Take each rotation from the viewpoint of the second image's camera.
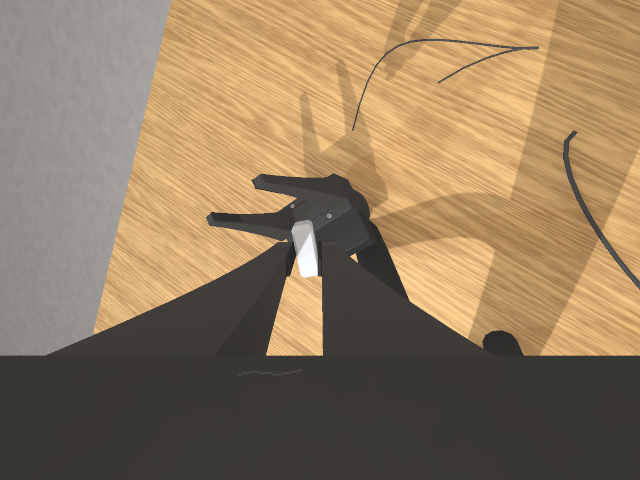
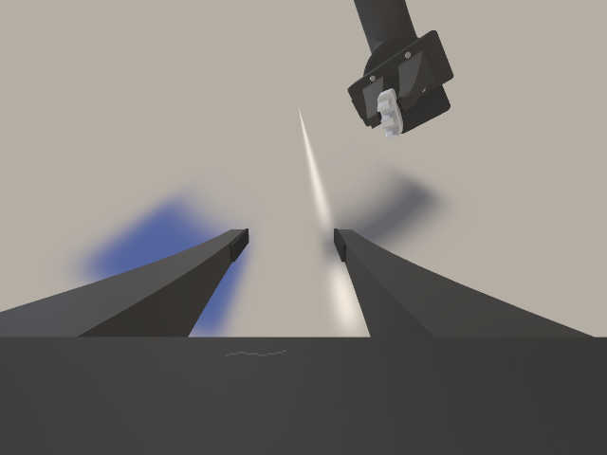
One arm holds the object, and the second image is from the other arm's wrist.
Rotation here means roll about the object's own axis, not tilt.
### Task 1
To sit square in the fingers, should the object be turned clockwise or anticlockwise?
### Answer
Anticlockwise
